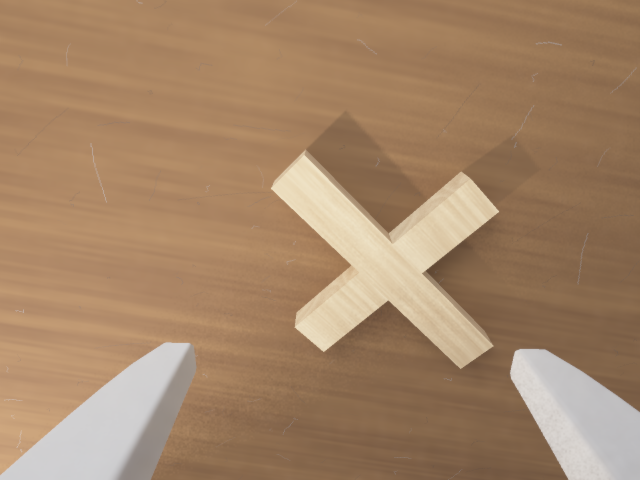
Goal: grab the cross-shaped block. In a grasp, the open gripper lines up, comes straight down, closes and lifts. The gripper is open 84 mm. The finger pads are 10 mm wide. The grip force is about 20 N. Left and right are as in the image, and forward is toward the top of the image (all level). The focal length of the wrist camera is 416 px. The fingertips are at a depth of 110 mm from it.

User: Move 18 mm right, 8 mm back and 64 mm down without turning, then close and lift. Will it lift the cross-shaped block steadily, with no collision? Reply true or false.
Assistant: false

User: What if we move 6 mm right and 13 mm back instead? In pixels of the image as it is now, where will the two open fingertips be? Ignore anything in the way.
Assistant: (220, 396) and (524, 402)

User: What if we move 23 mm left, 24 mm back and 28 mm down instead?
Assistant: (159, 360) and (400, 365)

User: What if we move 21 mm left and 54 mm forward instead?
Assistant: (72, 153) and (459, 158)
